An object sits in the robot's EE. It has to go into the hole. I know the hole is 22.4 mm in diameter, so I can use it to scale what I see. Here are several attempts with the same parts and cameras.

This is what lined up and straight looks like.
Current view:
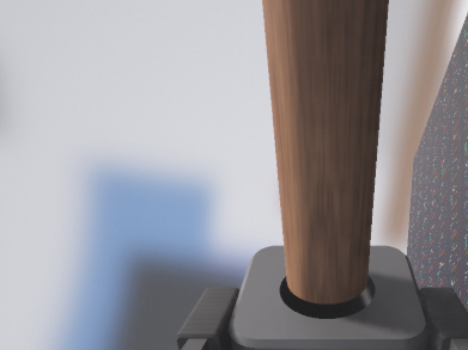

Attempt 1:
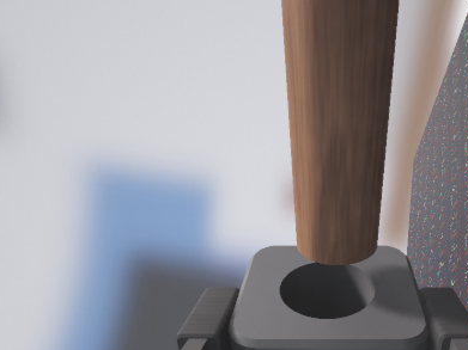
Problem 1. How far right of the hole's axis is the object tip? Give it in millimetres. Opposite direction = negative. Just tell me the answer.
+2.2

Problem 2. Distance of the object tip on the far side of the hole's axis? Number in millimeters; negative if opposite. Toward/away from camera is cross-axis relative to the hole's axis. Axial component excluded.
+4.9

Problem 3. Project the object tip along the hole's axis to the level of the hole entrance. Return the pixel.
[336, 275]

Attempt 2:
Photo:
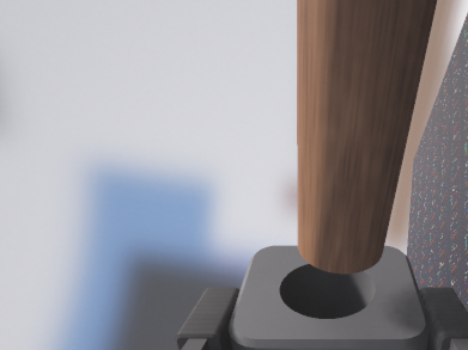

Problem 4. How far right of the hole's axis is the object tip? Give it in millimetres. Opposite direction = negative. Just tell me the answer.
+2.9

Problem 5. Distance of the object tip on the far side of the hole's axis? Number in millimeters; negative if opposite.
0.0

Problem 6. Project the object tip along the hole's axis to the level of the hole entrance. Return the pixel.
[339, 287]

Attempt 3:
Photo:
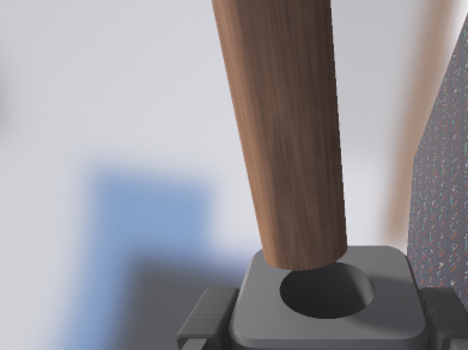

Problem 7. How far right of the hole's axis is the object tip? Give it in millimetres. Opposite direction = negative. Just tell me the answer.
-4.7

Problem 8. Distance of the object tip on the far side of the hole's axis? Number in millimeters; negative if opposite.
+1.4

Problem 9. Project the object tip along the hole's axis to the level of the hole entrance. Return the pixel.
[307, 284]
